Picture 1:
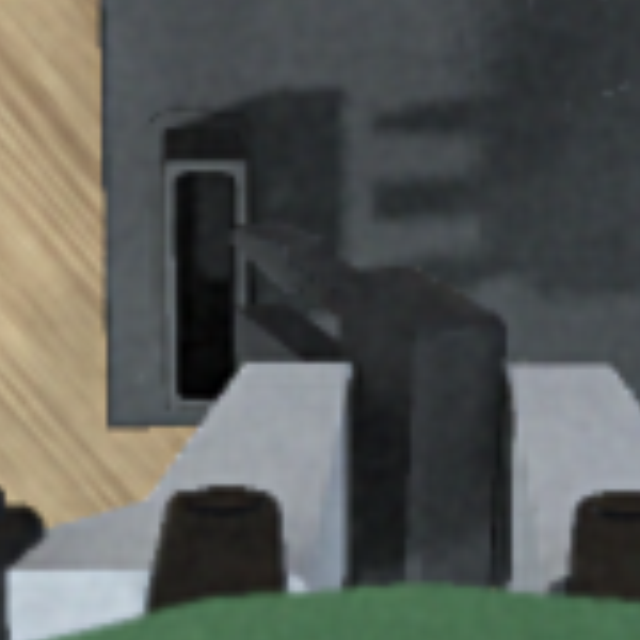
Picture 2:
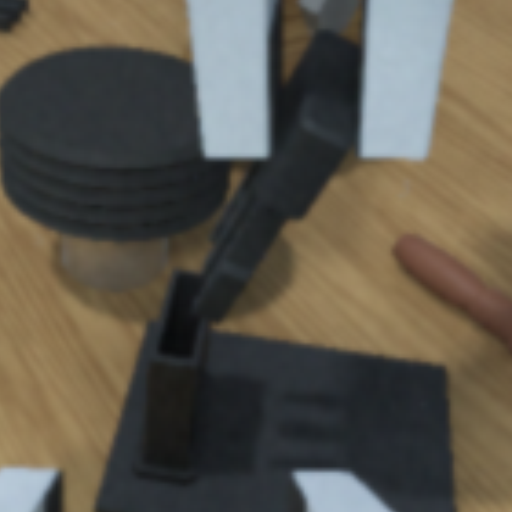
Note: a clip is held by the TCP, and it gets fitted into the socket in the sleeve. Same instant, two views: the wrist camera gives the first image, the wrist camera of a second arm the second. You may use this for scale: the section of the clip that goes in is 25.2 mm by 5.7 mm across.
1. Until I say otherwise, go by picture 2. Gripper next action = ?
Swing the clip's tail end 19° left and 7° away from the camera, pivoting on its tip. Move the clip 5.1 mm left and 2.3 mm away from the camera. Then guide it straight in.
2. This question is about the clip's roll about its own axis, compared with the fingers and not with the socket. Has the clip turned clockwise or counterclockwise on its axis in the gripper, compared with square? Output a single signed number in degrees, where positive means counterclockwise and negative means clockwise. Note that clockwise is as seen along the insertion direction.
-2
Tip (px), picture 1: (257, 325)
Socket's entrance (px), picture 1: (205, 287)
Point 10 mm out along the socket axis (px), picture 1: (207, 306)
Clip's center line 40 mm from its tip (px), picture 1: (429, 458)
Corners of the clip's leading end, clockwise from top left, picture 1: (233, 225), (284, 221), (279, 421), (230, 428)
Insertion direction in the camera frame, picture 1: [-0.15, -0.18, 0.97]
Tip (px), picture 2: (214, 277)
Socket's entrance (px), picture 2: (184, 313)
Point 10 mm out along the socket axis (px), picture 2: (188, 272)
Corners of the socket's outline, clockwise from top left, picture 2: (178, 271), (210, 276), (191, 360), (155, 354)
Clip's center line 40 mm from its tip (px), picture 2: (318, 109)
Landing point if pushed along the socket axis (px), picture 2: (209, 324)
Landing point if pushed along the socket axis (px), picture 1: (252, 303)
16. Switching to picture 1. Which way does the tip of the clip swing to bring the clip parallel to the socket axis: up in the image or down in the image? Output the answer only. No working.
Down
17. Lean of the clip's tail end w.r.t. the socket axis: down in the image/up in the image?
Down
